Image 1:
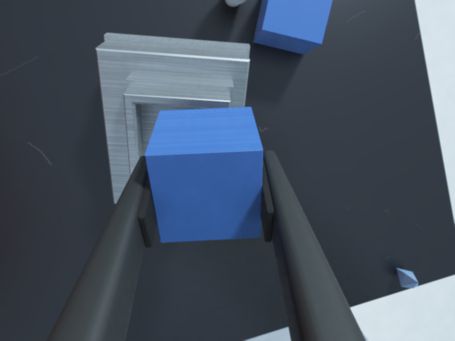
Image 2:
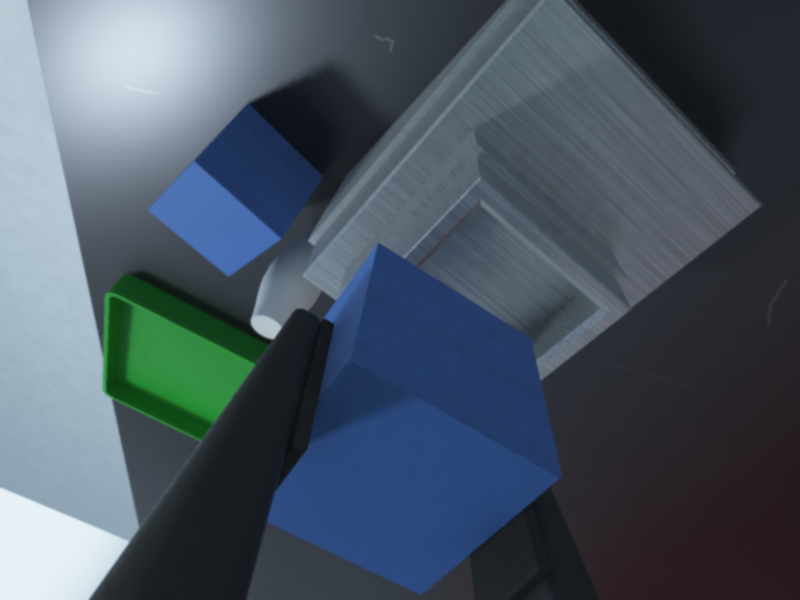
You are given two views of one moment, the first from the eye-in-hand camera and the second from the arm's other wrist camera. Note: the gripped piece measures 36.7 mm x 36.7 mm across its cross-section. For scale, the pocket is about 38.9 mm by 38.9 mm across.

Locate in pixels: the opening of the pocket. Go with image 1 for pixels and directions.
(177, 145)
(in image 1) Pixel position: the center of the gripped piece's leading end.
(208, 148)
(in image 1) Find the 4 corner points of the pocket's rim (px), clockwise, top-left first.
(134, 105), (219, 110), (214, 180), (139, 176)
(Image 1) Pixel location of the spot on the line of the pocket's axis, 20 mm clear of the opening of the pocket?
(173, 165)
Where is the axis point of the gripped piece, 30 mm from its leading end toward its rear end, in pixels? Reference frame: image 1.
(207, 188)
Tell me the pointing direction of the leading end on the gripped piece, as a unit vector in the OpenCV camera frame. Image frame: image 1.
[-0.04, -0.52, 0.85]
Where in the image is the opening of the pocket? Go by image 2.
(483, 316)
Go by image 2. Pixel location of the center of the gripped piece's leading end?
(405, 353)
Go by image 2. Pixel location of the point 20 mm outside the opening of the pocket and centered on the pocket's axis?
(489, 367)
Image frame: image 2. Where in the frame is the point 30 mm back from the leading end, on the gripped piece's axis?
(394, 459)
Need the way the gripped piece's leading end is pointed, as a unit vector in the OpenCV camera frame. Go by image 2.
[0.07, -0.50, 0.86]
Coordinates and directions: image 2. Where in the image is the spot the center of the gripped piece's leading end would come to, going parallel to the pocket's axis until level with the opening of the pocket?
(409, 305)
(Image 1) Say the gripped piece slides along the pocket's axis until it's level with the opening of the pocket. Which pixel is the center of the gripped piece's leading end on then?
(208, 129)
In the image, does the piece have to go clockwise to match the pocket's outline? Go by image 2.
Yes.
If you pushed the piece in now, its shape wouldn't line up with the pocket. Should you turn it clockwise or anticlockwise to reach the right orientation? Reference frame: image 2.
Turn it clockwise.
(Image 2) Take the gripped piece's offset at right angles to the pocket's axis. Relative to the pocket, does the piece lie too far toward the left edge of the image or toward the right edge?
It lies too far toward the left edge.
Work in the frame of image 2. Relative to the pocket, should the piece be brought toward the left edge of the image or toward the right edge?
It should be brought toward the right edge.
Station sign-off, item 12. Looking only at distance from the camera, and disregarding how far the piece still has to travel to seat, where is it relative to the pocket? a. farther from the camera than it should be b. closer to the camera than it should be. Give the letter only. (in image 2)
b
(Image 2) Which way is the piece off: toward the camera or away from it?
Toward the camera, 3 mm.
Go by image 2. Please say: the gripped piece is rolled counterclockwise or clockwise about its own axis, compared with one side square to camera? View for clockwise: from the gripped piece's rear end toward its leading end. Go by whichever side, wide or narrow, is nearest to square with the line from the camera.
Clockwise
